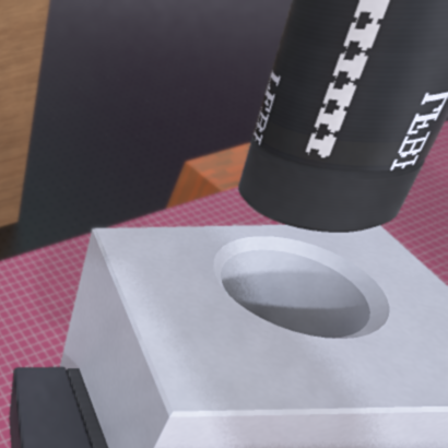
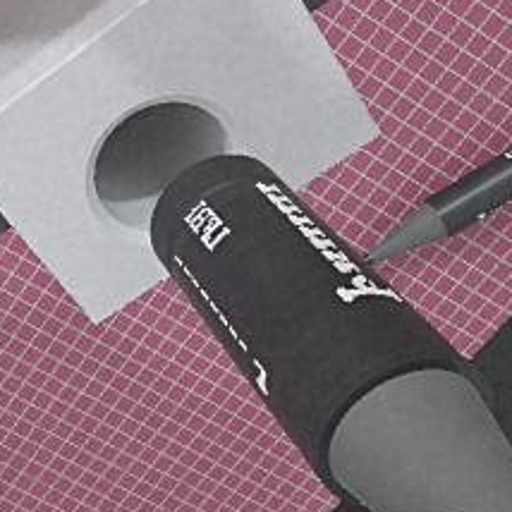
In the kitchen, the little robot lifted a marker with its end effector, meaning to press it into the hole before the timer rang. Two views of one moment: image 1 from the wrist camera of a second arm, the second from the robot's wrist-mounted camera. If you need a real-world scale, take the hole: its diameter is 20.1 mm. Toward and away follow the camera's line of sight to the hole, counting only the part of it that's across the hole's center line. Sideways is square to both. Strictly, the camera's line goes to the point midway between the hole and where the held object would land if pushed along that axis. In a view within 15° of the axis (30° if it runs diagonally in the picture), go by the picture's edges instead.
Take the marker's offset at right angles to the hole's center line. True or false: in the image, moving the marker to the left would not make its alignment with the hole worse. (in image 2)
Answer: True

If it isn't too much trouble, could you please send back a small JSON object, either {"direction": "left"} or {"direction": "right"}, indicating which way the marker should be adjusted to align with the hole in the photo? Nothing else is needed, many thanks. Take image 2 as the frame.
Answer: {"direction": "left"}

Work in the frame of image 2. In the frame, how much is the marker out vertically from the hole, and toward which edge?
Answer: 0.6 mm, toward the bottom edge

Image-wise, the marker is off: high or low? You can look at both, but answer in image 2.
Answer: Low

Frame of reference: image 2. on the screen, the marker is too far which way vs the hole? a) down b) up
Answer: a

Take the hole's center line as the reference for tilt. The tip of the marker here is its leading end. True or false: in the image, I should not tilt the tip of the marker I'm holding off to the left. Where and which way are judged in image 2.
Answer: True

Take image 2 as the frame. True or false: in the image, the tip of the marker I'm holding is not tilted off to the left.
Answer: False
